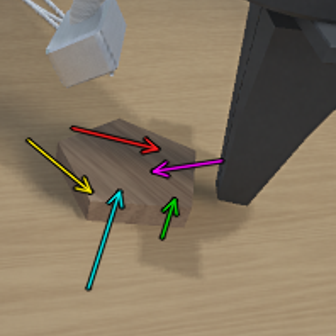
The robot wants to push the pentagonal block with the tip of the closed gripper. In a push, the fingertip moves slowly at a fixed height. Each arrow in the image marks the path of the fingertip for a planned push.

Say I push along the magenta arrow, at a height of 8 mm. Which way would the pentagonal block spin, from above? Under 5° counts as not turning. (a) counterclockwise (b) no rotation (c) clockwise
b
